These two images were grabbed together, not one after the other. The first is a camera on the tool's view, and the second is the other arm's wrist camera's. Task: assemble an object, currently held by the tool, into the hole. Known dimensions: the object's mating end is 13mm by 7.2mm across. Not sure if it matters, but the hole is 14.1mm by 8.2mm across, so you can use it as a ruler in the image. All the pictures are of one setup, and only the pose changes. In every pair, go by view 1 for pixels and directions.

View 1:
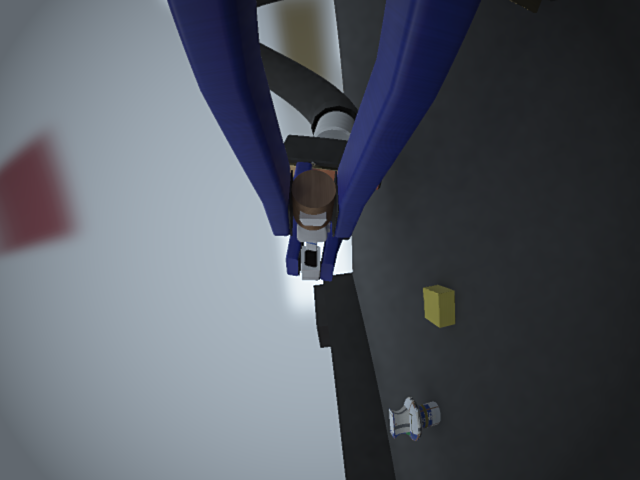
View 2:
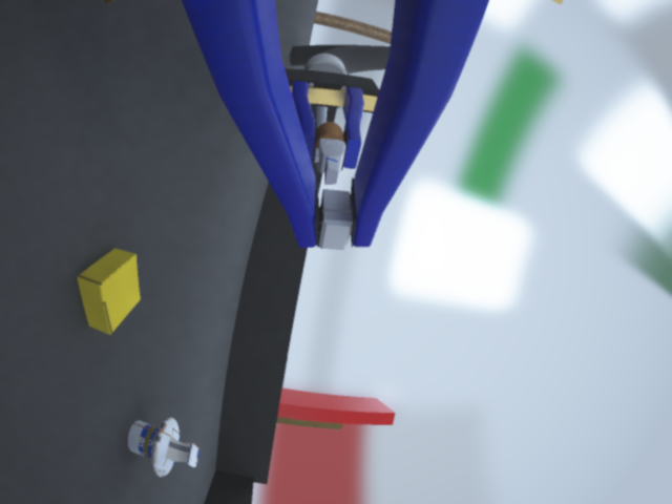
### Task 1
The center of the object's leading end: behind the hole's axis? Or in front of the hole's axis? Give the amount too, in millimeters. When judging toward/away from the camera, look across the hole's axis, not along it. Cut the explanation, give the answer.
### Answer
0 mm

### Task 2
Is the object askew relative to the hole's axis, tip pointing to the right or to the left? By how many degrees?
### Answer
0°

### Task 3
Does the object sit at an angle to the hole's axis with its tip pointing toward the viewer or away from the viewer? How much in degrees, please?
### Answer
0°

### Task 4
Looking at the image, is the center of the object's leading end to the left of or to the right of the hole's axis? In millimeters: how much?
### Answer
0 mm
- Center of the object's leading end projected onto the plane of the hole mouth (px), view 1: (310, 257)

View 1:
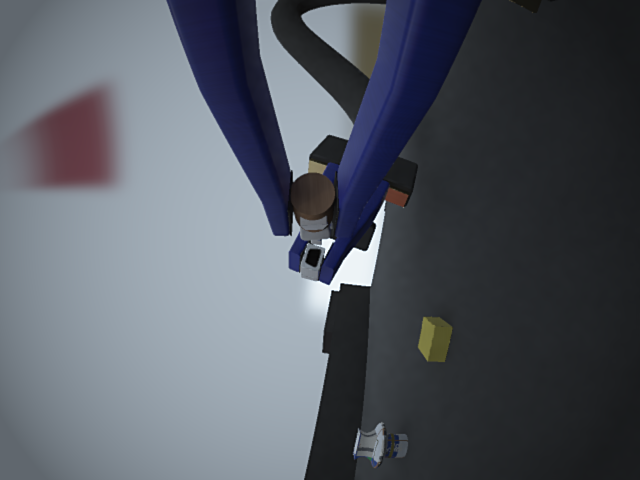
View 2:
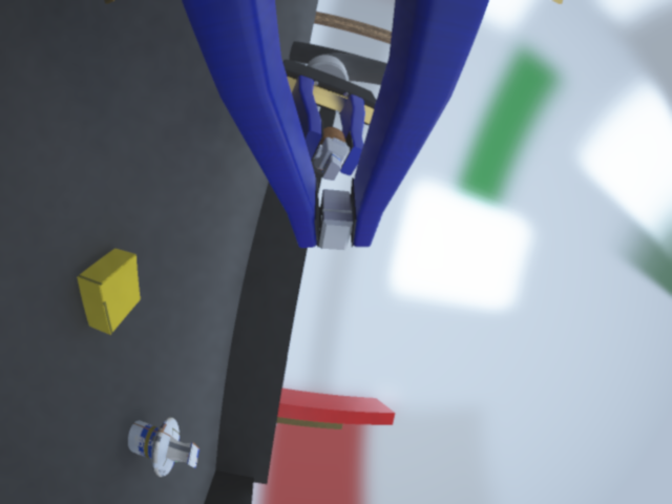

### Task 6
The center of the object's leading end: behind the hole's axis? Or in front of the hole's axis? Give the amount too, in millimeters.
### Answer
4 mm behind

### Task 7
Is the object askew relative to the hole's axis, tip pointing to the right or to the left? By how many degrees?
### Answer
4° right

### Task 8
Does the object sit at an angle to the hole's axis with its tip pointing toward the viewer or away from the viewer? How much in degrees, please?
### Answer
8° away

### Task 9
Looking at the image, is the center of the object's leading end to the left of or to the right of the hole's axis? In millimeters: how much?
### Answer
1 mm right
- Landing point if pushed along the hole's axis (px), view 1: (315, 252)
